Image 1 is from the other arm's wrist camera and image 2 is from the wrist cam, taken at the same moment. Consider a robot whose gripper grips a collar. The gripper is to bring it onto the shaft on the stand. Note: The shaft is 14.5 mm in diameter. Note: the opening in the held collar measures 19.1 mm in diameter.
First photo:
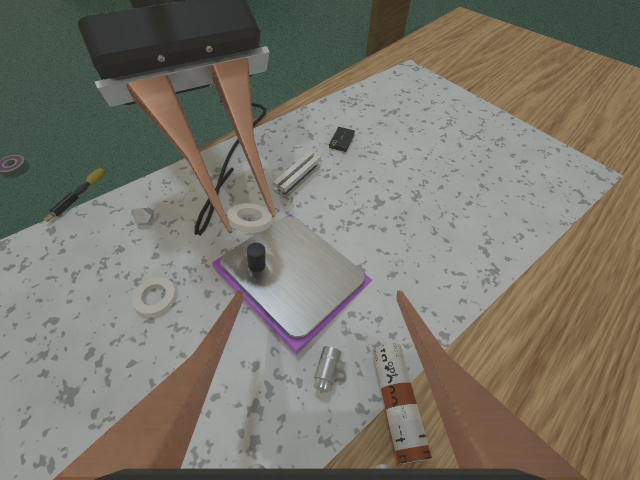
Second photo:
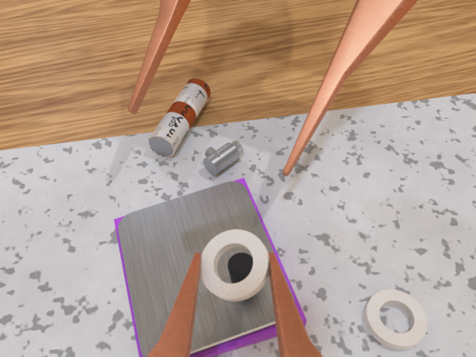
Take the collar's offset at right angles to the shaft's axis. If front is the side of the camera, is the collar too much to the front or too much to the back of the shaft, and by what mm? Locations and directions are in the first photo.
Too much to the back, 11 mm.
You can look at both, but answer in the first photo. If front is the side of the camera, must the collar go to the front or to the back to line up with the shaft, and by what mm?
To the front, 11 mm.
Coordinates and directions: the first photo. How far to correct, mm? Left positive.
-3 mm
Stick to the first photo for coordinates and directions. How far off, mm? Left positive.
3 mm
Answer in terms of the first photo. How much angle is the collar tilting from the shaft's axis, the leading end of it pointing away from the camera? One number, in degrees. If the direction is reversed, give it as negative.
-14
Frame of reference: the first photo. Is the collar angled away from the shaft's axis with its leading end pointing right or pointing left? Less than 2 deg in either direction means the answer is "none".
Left
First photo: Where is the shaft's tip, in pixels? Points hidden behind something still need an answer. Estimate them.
(255, 249)
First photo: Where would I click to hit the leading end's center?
(249, 220)
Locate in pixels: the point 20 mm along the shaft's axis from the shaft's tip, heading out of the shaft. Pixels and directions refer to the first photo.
(254, 232)
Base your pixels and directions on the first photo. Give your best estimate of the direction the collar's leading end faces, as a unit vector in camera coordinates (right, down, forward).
[-0.17, 0.81, 0.57]
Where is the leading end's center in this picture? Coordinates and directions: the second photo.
(236, 266)
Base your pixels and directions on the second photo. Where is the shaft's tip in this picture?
(241, 264)
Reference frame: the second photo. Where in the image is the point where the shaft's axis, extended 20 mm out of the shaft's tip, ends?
(237, 245)
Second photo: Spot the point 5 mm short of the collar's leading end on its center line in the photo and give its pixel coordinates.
(233, 263)
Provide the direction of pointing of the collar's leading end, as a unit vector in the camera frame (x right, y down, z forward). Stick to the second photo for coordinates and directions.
[0.27, 0.43, 0.86]
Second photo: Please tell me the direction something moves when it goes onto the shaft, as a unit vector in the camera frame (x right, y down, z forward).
[0.10, 0.61, 0.79]
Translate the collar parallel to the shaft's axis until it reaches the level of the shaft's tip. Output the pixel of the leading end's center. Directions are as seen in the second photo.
(240, 285)
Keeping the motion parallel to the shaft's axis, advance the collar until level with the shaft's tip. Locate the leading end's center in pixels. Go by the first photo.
(251, 238)
